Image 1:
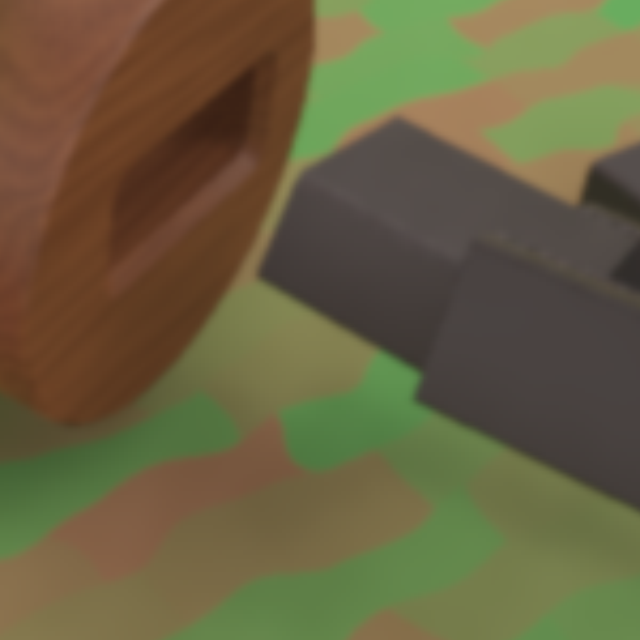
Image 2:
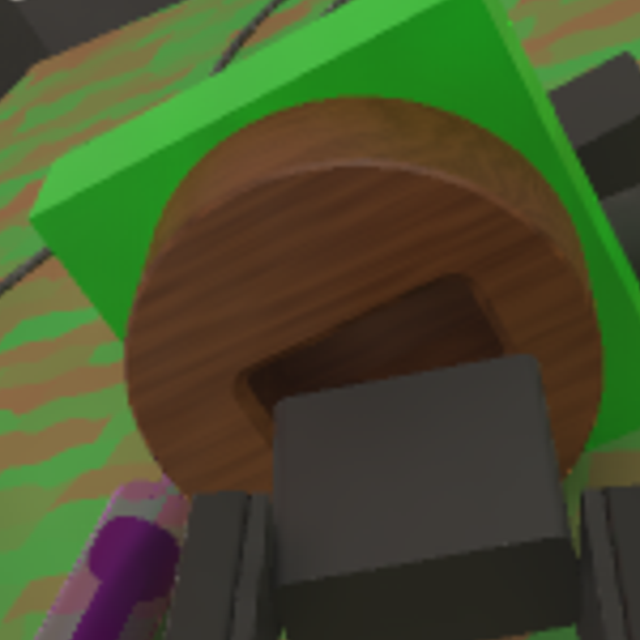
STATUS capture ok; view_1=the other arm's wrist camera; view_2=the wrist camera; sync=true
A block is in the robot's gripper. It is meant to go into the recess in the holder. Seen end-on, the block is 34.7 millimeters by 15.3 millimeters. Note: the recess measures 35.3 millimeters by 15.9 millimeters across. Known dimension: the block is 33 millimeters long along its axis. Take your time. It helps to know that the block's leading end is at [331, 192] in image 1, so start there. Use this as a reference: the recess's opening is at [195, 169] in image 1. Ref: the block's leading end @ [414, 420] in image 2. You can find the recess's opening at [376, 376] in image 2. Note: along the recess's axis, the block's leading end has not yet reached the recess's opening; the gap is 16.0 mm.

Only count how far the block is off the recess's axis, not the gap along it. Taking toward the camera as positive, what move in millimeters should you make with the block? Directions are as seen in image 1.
4.6 mm
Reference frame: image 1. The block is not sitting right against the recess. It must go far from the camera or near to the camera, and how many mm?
Near to the camera, by 4.6 mm.
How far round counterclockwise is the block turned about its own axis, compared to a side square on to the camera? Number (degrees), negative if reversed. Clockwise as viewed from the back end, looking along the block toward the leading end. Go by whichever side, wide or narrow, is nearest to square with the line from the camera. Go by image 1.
23
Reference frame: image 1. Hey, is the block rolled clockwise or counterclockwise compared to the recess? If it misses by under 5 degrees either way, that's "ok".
clockwise
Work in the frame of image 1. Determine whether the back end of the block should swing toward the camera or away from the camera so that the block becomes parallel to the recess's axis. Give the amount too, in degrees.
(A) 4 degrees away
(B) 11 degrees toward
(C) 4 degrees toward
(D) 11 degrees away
C
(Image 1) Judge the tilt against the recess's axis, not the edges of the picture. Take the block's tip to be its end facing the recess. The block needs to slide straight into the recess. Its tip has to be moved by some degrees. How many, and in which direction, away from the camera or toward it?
4 degrees, away from the camera.
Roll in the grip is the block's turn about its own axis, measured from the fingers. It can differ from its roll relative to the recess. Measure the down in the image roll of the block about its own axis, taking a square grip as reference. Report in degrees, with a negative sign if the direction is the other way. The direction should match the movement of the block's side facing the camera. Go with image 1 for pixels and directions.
10
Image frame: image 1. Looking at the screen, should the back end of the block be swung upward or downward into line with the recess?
upward
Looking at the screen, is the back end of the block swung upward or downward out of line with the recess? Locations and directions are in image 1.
downward
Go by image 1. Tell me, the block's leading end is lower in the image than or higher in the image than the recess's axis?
higher
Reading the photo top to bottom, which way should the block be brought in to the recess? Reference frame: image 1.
Toward the bottom
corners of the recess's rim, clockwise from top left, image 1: [122, 185], [271, 58], [258, 155], [113, 288]
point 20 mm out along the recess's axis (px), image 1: [335, 232]
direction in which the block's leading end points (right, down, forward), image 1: [-0.79, -0.44, 0.42]
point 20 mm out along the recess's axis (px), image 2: [373, 459]
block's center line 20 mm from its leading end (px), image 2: [423, 525]
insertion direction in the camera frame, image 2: [-0.02, -0.62, 0.79]
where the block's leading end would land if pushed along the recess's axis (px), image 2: [413, 356]
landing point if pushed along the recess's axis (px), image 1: [221, 144]
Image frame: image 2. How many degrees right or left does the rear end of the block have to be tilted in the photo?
3° left.
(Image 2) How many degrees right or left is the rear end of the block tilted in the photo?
3° right.
